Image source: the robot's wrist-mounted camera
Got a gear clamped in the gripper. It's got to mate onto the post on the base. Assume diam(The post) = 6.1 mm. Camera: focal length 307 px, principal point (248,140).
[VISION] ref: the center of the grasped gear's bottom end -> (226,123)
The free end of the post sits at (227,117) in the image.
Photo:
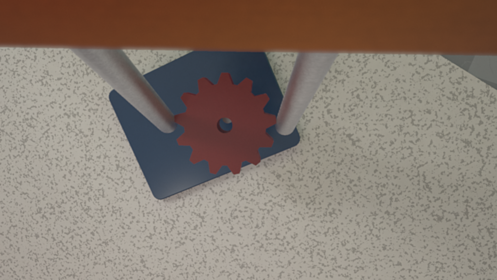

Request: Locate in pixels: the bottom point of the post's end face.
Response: (227,123)
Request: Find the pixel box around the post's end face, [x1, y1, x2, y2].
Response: [222, 112, 233, 123]
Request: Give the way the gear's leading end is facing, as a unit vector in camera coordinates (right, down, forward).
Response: [0.05, -0.17, 0.98]
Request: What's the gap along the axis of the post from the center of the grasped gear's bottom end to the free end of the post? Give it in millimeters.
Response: Hard to tell from nearly end-on: probably 0 to 11 mm. A side view would help.
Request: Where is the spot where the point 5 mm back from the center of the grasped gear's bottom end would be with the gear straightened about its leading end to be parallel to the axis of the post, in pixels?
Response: (225,124)
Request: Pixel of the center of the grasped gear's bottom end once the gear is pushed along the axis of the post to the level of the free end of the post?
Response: (229,122)
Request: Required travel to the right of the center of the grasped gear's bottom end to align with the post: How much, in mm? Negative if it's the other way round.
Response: -1.1
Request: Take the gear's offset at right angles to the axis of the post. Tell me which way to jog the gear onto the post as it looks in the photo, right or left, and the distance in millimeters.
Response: Left, 1.1 millimeters
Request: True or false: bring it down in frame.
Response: False
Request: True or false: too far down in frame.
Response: True
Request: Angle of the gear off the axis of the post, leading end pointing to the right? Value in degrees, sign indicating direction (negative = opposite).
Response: -4
